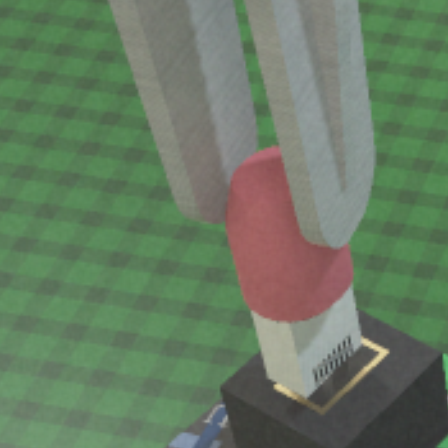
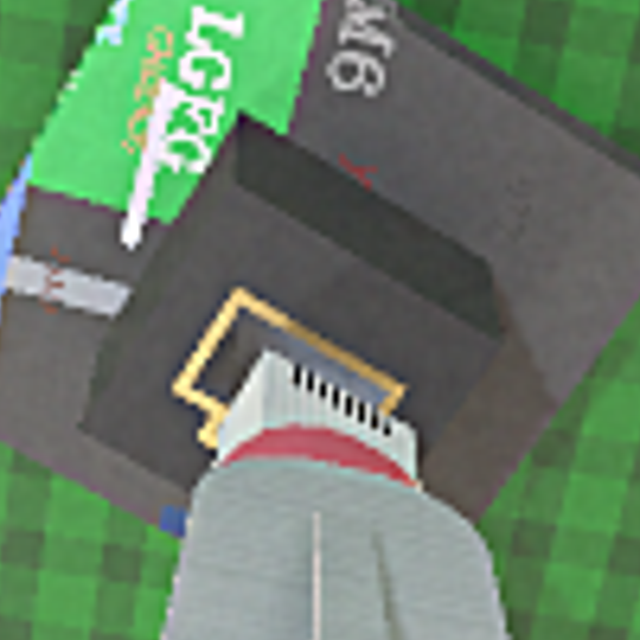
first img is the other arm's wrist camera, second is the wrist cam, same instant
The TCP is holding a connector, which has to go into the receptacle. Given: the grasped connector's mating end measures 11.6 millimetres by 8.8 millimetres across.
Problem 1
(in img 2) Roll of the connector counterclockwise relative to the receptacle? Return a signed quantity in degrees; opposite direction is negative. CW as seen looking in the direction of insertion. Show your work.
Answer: Across its leading end, its midline runs from (242, 387) to (388, 466)
Matched to the receptacle, that would run from (244, 385) to (387, 468)
So it's rolled about 2° counterclockwise
Answer: 2
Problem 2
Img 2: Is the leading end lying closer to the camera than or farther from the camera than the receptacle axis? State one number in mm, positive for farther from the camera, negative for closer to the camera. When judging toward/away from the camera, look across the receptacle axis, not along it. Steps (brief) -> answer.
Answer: Img 2: leading end at (316, 427), receptacle at (289, 388)
Img 1: leading end at (316, 361), receptacle at (331, 369)
Let g be the gap along the axis, d the offset away from img 2's camera, and s the offset to the right in img 2
s ≈ 2.0 mm
In img 2 it looks 2.5 mm out along the axis: 0.38 g + 0.93 d - 0.01 s = 2.5
In img 1 it looks 1.4 mm out along the axis: 0.67 g + 0.25 d - 0.7 s = 1.4
Solving: g = 3.7 mm, d = 1.2 mm
Answer: 1.2
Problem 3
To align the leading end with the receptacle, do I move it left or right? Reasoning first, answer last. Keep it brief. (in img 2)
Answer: Leading end at (316, 427), receptacle at (289, 388)
Gap along the axis ≈ 3.7 mm
Pushed straight in, it lands at (316, 406)
Its miss has a component of 27.9 px right
Scale that way ≈ 14.32 px/mm
Offset = 27.9 / 14.32 = 1.9 mm
Answer: Left
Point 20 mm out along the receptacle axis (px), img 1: (310, 267)
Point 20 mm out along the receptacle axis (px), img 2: (284, 510)
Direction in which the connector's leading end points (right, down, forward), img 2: [-0.01, -0.52, 0.86]
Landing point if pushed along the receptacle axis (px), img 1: (320, 379)
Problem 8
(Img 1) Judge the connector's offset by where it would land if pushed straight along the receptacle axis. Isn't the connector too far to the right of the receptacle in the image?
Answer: No
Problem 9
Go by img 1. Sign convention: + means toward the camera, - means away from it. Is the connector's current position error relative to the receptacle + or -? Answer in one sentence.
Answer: The error is +.
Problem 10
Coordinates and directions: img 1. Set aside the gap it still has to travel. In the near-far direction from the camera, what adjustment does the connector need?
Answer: Move it farther from the camera.
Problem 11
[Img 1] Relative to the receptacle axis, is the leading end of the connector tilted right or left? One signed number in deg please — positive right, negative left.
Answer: 0
